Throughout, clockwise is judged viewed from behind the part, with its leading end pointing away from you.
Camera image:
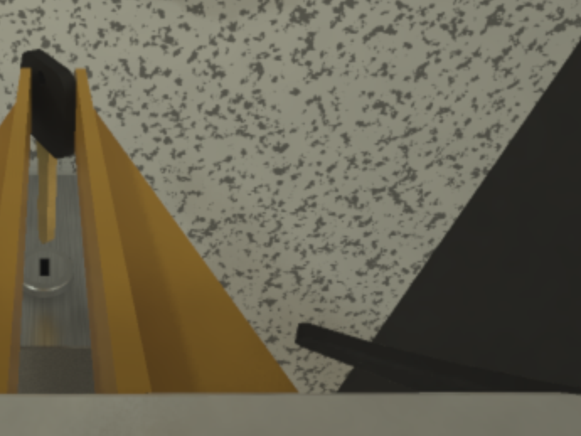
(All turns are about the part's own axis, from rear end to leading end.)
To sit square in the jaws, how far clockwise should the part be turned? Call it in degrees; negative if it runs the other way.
28
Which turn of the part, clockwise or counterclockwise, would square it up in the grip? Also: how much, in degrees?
Clockwise, 28°
